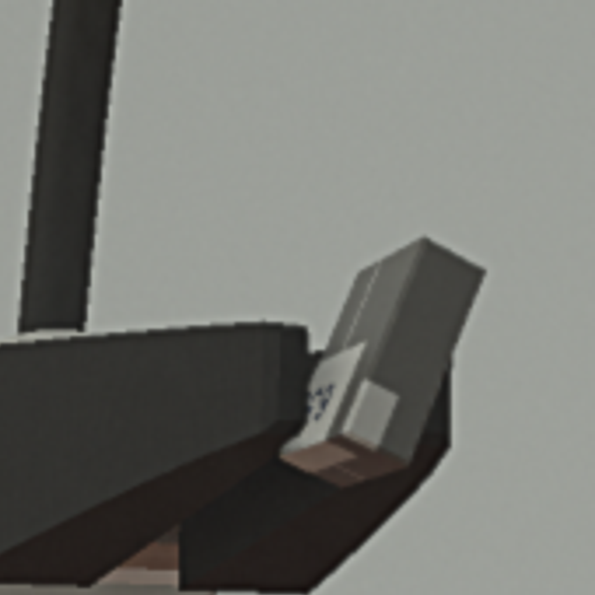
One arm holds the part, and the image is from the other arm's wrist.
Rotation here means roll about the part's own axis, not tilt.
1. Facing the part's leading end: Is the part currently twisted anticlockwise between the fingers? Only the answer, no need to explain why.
No
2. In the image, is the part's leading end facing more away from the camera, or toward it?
Toward
